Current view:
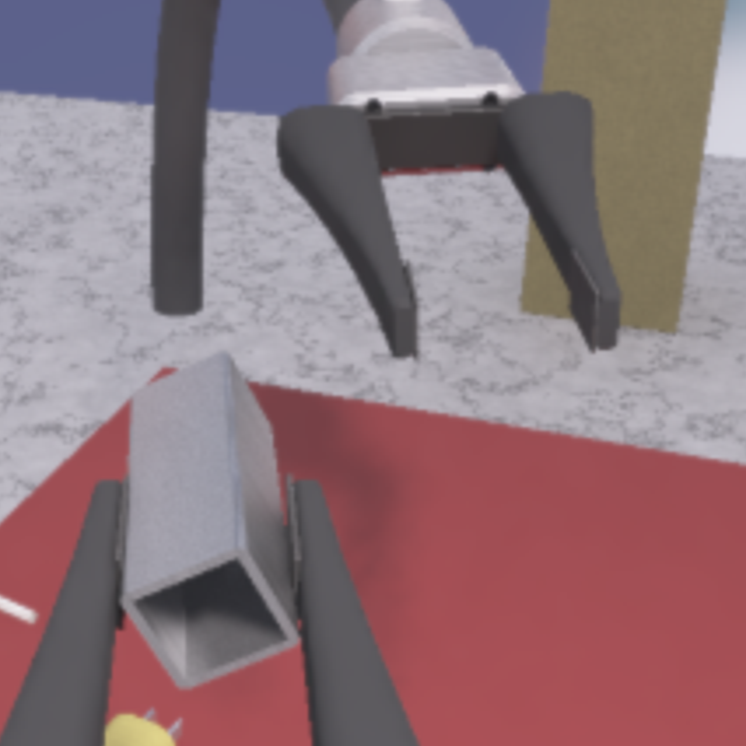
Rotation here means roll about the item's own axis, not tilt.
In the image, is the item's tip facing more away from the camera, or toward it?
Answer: away
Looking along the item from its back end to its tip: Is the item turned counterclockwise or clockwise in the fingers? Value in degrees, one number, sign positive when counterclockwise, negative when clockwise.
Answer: 27
